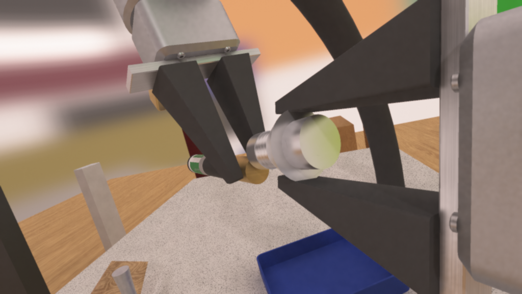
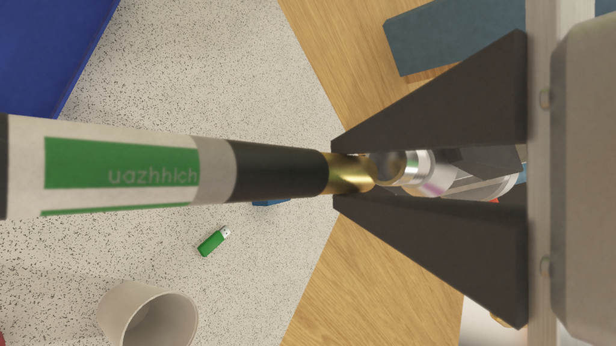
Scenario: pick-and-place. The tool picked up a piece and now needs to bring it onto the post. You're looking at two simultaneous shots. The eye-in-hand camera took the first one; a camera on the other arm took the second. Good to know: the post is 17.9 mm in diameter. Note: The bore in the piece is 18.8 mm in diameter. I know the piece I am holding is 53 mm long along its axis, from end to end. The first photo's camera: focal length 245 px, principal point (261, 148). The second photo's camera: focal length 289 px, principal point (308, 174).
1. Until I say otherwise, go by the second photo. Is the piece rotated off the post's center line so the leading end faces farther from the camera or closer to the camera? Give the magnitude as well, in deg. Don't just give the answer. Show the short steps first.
Leading end at (384, 161)
50 mm back along its center line: (431, 166)
If it were straight, that would be at (424, 165)
The difference has a component of 7.2 px closer to the camera
At about 1.7 px/mm, that's 7.2 / 1.7 = 4.2 mm
Its back end leans asin(4.2 / 50) = 5° that way, so its leading end points farther from the camera
=> Farther, 5 degrees
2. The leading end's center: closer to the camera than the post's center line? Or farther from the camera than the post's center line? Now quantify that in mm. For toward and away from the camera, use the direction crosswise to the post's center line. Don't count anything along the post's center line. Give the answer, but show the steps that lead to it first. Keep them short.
The second photo: leading end at (384, 161), post at (361, 174)
The first photo: leading end at (262, 151), post at (257, 170)
Let g be the gap along the axis, d the offset away from the second photo's camera, and s the offset downward in the second photo
s ≈ -6.6 mm
In the second photo it looks 10.4 mm out along the axis: 0.53 g - 0.84 d - 0.04 s = 10.4
In the first photo it looks 1.4 mm out along the axis: 0.53 g + 0.44 d - 0.73 s = 1.4
Solving: g = 2.3 mm, d = -10.6 mm
=> Closer, 10.6 mm
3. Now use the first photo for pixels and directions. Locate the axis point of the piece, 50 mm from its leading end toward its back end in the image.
(316, 142)
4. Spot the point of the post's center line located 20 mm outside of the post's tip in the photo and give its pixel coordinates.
(276, 172)
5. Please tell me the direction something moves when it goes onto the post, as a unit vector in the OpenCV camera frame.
[-0.54, 0.02, 0.84]
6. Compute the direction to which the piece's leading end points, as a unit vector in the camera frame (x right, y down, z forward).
[-0.50, 0.09, 0.86]
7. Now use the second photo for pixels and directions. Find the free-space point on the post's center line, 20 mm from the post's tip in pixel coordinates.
(381, 174)
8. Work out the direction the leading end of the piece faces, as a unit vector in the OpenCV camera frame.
[-0.74, -0.02, -0.67]
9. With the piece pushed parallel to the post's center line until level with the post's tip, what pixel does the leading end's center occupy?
(381, 161)
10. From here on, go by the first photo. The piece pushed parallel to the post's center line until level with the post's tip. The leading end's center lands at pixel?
(260, 151)
